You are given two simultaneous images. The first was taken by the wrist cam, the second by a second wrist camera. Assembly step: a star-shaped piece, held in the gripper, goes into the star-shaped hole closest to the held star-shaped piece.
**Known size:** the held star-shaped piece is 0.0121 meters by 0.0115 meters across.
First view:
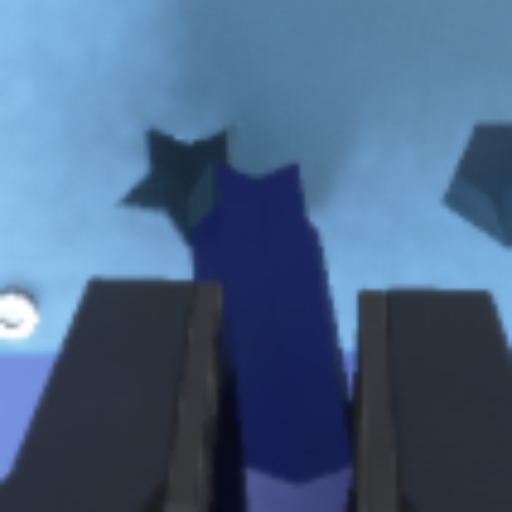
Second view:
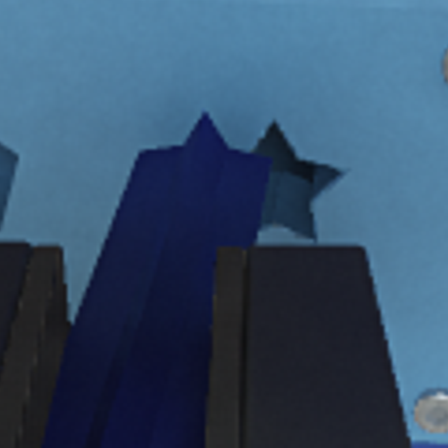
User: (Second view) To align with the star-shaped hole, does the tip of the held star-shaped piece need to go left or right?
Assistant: right

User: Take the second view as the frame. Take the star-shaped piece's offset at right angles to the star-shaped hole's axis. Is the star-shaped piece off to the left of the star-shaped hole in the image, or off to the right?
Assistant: It's off to the left.
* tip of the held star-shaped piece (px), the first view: (255, 212)
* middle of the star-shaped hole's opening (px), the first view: (190, 183)
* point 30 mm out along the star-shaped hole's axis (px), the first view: (198, 349)
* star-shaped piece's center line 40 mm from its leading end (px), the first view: (286, 454)
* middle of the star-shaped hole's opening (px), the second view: (273, 188)
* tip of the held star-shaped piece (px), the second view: (206, 174)
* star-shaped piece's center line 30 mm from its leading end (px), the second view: (151, 365)
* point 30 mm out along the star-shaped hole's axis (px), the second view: (240, 380)
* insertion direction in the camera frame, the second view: [0.07, -0.56, 0.82]
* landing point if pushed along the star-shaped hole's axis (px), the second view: (208, 165)
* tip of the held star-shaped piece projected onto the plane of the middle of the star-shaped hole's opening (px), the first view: (254, 203)
